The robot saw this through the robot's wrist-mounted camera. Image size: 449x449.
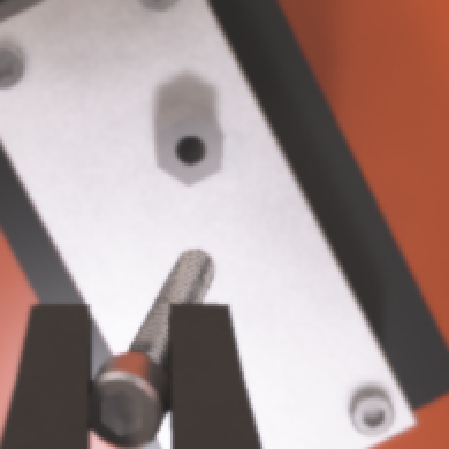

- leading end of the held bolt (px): (196, 266)
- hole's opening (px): (190, 150)
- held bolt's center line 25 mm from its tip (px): (133, 391)
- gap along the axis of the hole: 50 mm
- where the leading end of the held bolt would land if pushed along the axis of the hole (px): (161, 126)
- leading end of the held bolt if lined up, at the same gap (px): (237, 301)
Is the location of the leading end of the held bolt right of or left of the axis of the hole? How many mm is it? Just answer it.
left, 3 mm
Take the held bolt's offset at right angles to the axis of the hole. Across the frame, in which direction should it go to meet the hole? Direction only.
right
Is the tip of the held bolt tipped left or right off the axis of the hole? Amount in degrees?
right, 16.2 degrees
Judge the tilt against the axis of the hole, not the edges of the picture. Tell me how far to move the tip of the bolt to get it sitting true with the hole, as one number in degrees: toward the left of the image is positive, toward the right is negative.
16.2°
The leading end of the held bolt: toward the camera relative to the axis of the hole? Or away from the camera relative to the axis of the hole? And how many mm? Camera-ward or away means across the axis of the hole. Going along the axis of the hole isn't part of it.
toward, 4 mm
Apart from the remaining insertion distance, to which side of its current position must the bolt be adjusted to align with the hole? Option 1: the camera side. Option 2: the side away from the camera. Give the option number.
2
